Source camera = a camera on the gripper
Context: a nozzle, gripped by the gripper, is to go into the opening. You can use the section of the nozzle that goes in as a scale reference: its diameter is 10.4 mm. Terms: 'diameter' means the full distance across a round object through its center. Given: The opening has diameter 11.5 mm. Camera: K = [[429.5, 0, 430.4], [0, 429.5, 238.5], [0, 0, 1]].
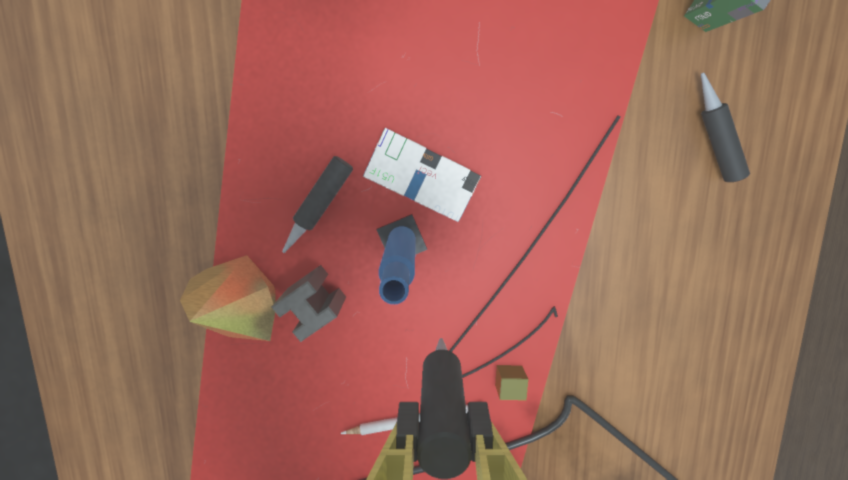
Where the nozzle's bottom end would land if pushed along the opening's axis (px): (440, 332)
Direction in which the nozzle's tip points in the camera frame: [0.01, -0.21, 0.98]
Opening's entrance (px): (393, 290)

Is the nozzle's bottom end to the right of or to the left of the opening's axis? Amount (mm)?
Right, 23.8 mm

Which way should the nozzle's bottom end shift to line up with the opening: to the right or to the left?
Left
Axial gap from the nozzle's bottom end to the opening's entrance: 8.7 mm
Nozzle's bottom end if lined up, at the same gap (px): (392, 296)

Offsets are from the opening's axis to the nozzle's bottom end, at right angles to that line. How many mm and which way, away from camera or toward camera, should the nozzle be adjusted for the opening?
22.7 mm toward the camera.

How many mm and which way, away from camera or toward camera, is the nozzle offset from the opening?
22.7 mm away from the camera.

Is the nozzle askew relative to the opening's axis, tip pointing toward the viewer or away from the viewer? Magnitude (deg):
0°

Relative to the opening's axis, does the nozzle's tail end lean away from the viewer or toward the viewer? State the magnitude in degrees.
0°
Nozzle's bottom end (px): (441, 339)
